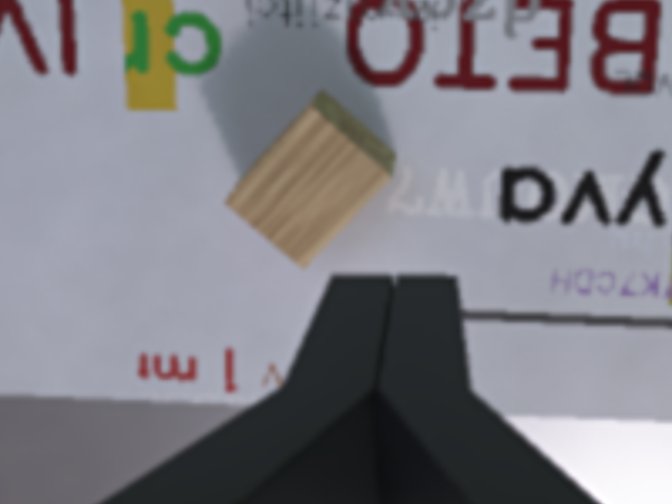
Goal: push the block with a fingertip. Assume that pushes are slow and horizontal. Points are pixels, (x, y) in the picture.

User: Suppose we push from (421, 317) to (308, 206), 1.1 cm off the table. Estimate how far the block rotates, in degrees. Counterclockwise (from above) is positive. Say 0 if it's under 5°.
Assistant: -39
